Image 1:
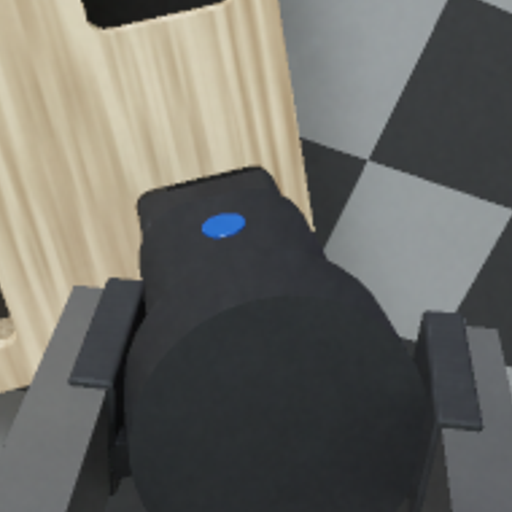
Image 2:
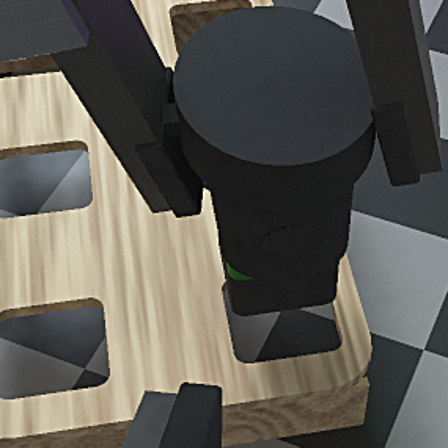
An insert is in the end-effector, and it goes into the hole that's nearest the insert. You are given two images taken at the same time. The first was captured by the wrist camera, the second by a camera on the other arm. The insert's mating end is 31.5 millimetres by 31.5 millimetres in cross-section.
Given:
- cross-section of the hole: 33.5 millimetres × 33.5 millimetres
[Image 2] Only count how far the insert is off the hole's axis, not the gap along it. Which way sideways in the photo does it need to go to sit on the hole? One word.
right
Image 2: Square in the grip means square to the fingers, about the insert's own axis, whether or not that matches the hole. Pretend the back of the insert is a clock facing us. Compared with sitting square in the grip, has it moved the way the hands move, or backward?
It has moved backward, 14°.
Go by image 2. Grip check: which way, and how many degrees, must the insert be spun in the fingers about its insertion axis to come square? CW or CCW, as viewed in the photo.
CW 14°
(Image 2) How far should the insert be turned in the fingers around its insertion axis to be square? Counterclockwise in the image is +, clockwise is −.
-14°
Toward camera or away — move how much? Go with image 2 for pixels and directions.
6.2 mm toward the camera.
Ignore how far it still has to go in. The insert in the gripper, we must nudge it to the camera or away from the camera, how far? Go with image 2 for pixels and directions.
To the camera, 6.2 mm.
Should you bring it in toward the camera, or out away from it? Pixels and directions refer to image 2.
In toward the camera
